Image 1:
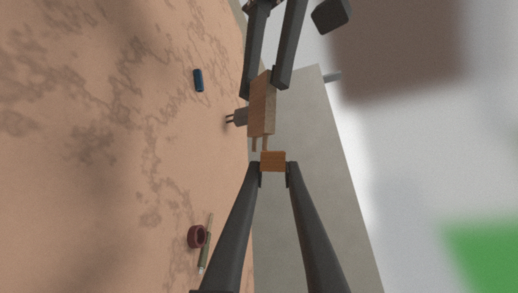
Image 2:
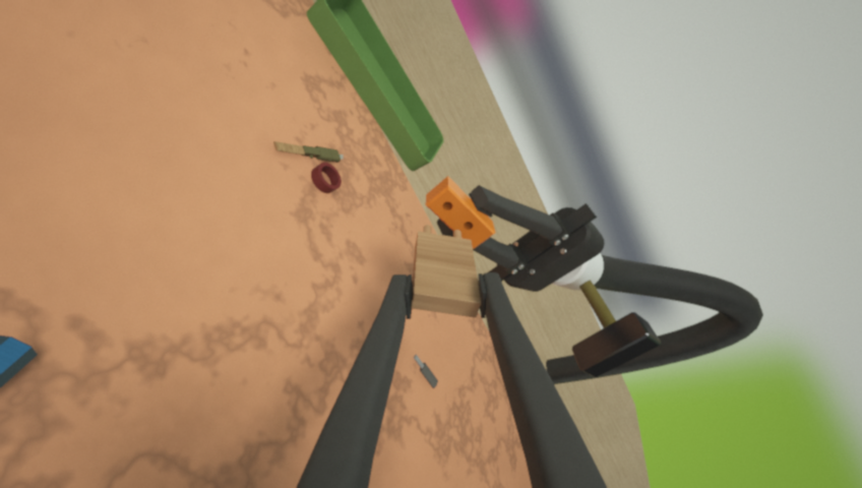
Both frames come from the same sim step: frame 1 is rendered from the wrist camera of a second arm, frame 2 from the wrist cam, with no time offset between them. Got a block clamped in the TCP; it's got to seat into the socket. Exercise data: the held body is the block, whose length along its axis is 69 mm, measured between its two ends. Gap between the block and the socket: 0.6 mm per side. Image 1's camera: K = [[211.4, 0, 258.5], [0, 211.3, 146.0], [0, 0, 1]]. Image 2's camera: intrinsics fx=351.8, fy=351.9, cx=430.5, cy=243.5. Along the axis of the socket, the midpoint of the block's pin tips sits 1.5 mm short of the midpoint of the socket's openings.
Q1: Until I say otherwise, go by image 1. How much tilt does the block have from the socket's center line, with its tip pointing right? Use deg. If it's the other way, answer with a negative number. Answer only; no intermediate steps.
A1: -1

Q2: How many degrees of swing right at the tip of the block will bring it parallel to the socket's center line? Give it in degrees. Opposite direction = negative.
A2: 1

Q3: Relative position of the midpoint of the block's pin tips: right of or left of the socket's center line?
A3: left

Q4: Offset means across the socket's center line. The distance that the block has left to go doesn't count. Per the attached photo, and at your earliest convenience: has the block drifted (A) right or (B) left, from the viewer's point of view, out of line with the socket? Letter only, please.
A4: B

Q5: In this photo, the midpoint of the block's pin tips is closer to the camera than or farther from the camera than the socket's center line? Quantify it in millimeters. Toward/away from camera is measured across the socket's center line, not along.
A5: 0.7 mm farther

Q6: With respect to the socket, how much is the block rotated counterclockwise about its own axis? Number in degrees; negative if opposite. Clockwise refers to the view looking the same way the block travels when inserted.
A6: 35

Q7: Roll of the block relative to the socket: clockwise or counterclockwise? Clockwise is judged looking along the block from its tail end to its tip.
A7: counterclockwise

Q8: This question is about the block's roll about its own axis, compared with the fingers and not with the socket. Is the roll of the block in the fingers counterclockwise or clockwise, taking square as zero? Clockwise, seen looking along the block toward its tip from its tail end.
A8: clockwise
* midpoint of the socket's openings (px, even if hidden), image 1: [274, 153]
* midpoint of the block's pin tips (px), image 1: [259, 151]
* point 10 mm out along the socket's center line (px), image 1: [274, 142]
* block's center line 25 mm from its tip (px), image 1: [260, 123]
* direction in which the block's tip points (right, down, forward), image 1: [-0.05, 0.99, -0.11]
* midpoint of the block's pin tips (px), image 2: [442, 230]
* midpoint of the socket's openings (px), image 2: [458, 216]
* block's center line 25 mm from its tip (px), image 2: [443, 252]
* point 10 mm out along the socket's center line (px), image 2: [458, 224]
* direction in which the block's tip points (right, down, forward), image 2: [0.00, -0.55, 0.83]
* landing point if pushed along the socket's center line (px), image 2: [442, 229]
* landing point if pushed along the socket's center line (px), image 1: [259, 153]
